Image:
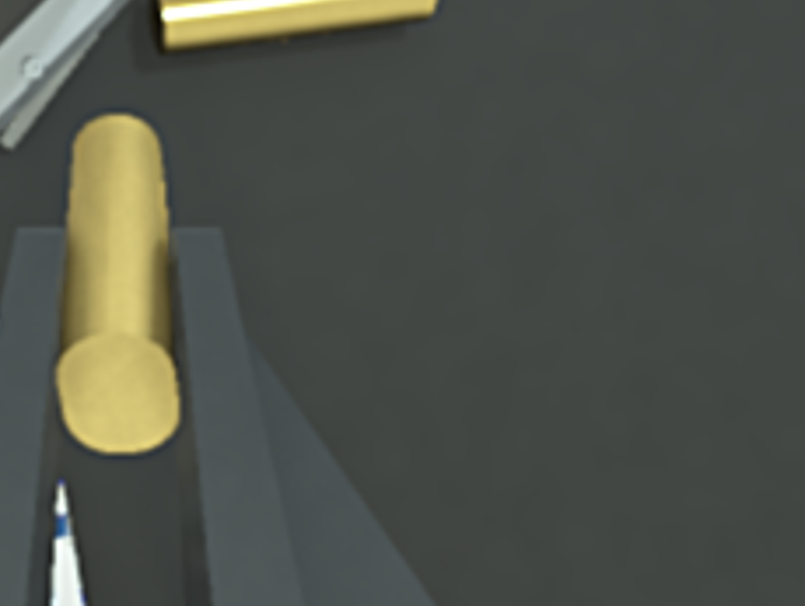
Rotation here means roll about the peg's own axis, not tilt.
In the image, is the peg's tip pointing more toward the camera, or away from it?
away

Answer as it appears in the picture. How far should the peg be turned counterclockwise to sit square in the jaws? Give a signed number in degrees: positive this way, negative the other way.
-7
